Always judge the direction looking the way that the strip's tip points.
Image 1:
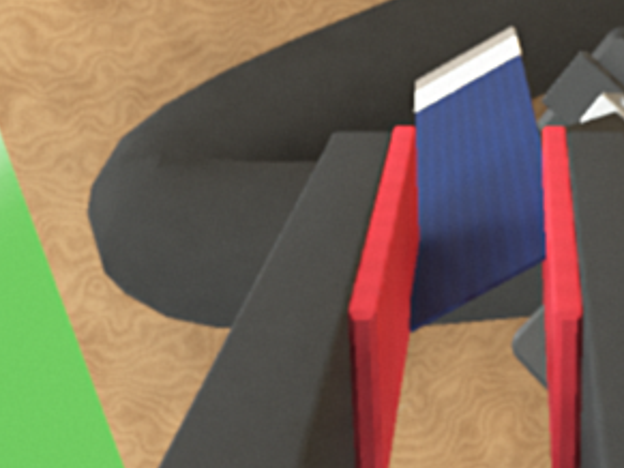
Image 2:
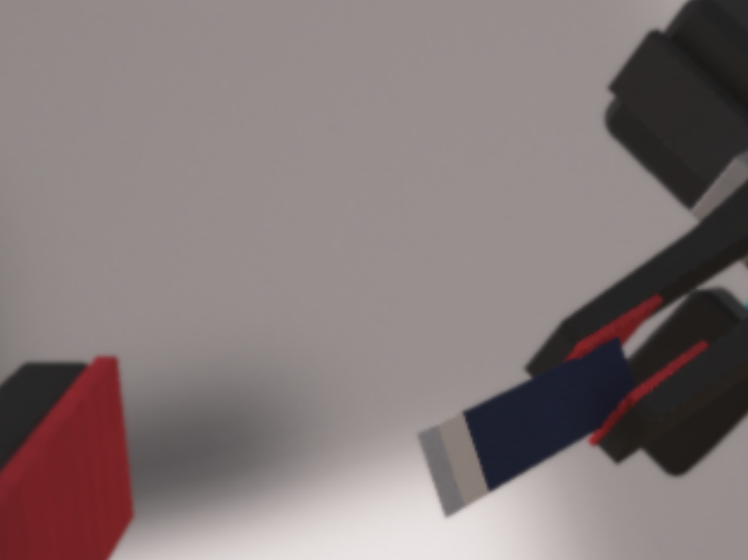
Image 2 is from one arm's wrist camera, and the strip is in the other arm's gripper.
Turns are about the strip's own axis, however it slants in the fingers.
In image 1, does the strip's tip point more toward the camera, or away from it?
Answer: Away

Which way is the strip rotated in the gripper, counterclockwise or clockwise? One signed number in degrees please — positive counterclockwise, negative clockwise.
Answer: 30

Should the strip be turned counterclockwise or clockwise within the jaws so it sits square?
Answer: Clockwise
